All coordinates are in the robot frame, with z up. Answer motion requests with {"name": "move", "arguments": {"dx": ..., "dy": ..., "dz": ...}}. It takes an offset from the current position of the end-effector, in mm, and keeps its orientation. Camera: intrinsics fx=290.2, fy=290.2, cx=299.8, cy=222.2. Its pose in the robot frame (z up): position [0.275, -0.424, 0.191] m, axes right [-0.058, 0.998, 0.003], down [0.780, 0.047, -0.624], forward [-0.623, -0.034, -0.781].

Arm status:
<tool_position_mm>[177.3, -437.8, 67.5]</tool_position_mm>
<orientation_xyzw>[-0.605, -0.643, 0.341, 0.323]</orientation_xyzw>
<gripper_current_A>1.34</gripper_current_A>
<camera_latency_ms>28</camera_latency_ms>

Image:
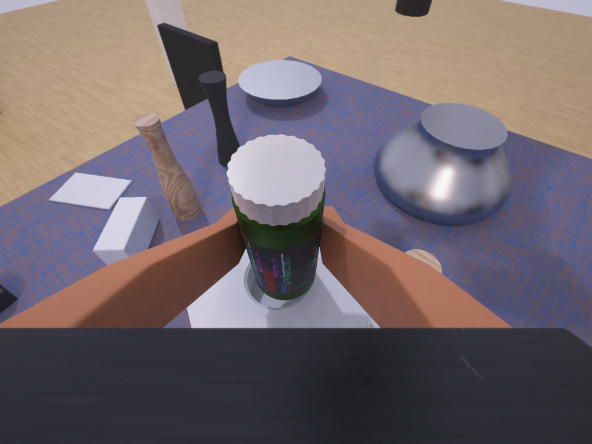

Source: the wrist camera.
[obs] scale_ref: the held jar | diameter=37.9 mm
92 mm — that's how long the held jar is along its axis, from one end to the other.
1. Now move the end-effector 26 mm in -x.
{"name": "move", "arguments": {"dx": -26.0, "dy": 0.0, "dz": 0.0}}
